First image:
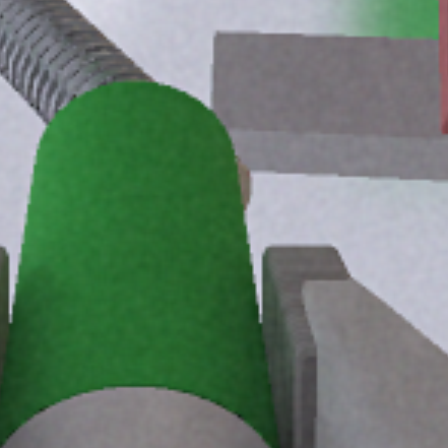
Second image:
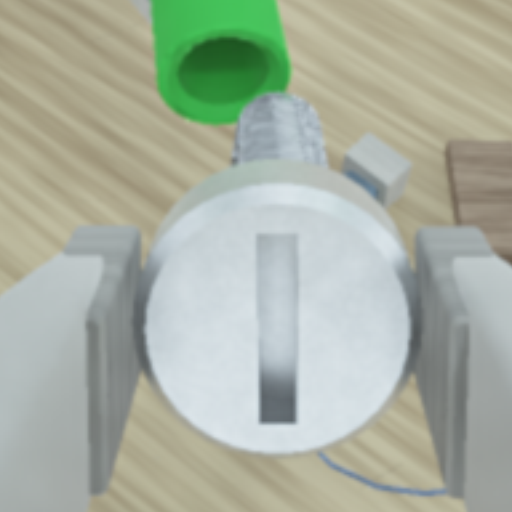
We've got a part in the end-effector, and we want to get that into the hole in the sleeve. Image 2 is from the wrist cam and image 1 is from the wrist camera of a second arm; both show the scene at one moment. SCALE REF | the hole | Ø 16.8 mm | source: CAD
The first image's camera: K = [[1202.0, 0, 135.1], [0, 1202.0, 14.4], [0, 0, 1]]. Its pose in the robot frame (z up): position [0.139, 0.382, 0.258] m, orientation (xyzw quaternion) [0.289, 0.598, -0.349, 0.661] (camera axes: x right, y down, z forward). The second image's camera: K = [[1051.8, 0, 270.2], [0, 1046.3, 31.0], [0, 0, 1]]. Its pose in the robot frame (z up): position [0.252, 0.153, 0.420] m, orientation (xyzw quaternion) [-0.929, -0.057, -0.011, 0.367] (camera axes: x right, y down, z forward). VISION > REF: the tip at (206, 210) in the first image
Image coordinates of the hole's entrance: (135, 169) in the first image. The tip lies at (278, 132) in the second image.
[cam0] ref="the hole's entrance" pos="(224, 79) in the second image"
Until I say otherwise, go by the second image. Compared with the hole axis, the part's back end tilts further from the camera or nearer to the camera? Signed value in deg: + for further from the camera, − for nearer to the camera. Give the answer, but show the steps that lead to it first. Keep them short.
If it were straight, the part would be seen about 47° from end-on
It's seen about 14° from end-on
Its back end leans 47 - 14 = 33° nearer to the camera, so its tip points further from the camera
So: -33
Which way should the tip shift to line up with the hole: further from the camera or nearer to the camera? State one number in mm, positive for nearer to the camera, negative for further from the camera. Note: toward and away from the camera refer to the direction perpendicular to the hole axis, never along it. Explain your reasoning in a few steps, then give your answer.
The second image: tip at (278, 132), hole at (224, 79)
The first image: tip at (206, 210), hole at (135, 169)
Let g be the gap along the axis, d the offset away from the second image's camera, and s the offset to the right in the second image
s ≈ 7.9 mm
In the second image it looks 11.2 mm out along the axis: 0.69 g + 0.73 d - 0.02 s = 11.2
In the first image it looks 9.2 mm across the axis (right is positive): 0.99 d - 0.14 s = 9.2
Solving: g = 5.4 mm, d = 10.4 mm
So: 10.4
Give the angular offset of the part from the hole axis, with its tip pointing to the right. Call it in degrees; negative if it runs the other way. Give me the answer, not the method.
4
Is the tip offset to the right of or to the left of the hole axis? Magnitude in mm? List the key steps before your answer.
Tip at (278, 132), hole at (224, 79)
Gap along the axis ≈ 5.6 mm
Pushed straight in, it lands at (274, 111)
Its miss has a component of 42.9 px to the right
Scale that way ≈ 5.43 px/mm
Offset = 42.9 / 5.43 = 7.9 mm
So: 7.9 mm right
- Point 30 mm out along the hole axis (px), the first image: (135, 63)
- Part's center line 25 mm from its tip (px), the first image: (107, 110)
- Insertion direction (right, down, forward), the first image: [0.00, 0.39, -0.92]
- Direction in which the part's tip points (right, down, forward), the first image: [0.53, 0.46, -0.71]
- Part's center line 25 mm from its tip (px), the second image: (278, 169)
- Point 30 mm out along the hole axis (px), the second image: (244, 205)
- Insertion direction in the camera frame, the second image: [-0.14, -0.64, 0.75]
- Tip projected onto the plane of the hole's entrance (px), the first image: (208, 234)
